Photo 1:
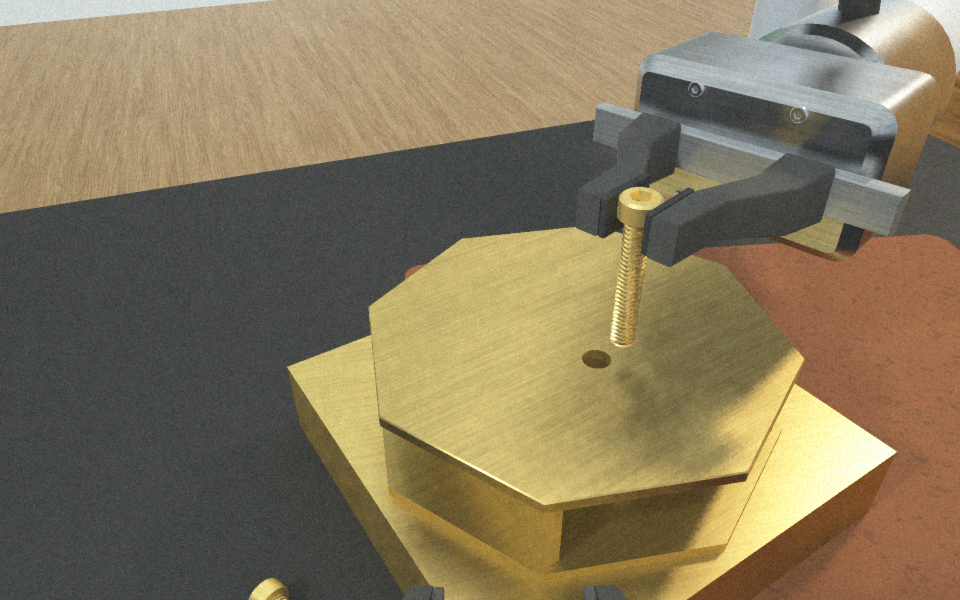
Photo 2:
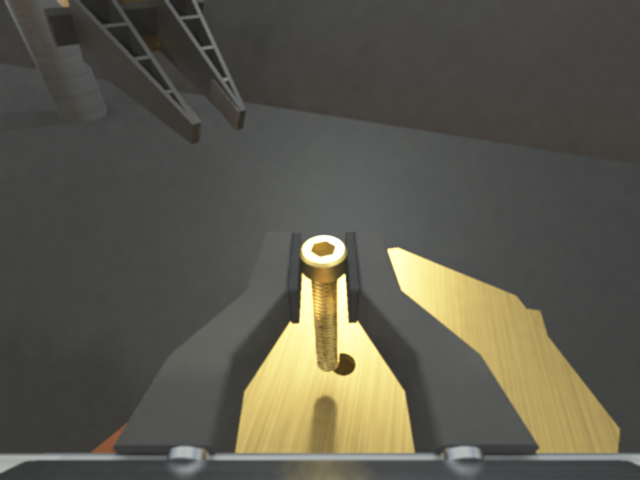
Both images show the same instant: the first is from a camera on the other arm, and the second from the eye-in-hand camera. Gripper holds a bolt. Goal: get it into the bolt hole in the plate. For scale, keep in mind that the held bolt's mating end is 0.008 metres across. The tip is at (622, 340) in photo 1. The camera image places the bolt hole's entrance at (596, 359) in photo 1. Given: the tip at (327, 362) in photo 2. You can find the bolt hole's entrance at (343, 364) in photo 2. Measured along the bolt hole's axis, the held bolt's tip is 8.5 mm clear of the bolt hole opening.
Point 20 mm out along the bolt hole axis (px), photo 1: (601, 309)
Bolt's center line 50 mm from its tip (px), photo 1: (641, 201)
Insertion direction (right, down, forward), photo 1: [0.01, 0.81, 0.59]
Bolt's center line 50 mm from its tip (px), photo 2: (323, 253)
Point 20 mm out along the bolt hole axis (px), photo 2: (344, 331)
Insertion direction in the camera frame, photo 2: [0.02, 0.77, 0.64]
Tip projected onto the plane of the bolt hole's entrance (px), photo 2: (327, 375)
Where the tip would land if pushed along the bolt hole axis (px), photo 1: (619, 360)

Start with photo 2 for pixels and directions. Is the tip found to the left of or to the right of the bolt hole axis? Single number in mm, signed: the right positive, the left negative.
-5.6

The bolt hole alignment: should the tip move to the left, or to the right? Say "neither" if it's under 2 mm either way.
Right

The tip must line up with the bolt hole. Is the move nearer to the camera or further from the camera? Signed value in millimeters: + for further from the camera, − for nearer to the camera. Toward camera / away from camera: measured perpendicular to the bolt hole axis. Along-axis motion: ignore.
+4.7

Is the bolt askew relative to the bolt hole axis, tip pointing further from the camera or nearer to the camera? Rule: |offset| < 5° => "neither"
neither
